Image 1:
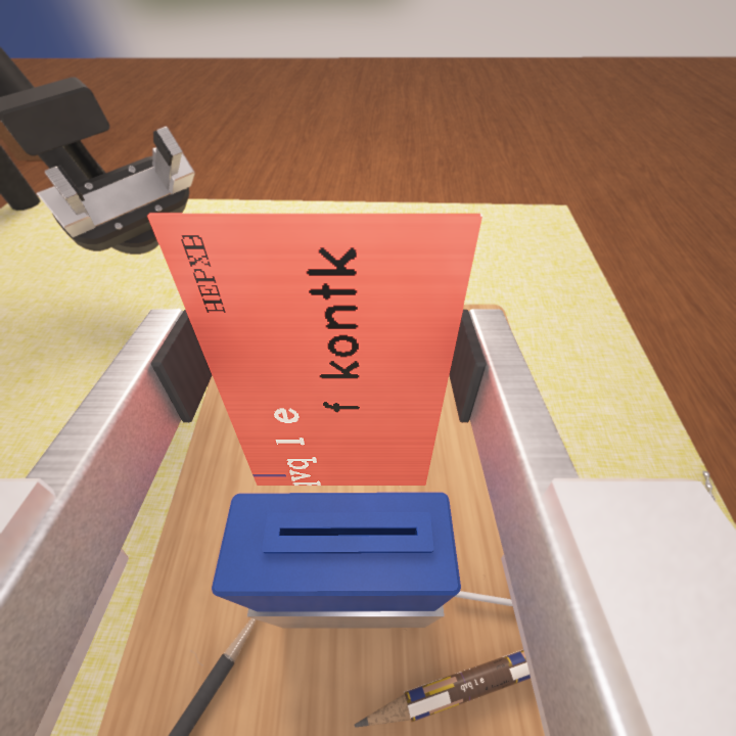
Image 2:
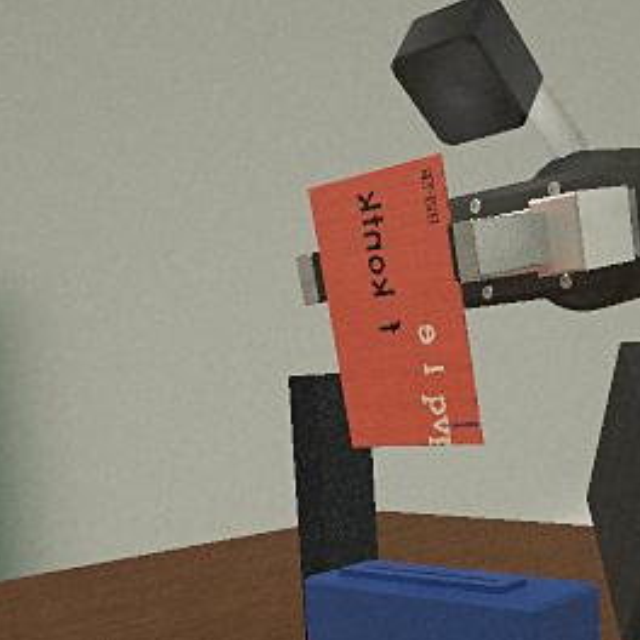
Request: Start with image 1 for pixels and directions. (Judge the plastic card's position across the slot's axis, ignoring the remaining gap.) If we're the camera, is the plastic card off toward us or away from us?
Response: away from us

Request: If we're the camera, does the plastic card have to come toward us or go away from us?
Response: toward us

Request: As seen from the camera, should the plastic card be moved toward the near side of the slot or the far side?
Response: near

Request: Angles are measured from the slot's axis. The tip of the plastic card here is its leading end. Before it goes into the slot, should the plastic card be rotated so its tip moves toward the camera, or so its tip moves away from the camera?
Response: It should be rotated so its tip moves away from the camera.

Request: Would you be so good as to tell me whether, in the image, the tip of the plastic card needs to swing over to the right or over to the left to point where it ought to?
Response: It needs to swing 3° over to the right.

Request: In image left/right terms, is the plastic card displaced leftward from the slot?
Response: No

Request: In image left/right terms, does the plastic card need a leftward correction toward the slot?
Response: Yes
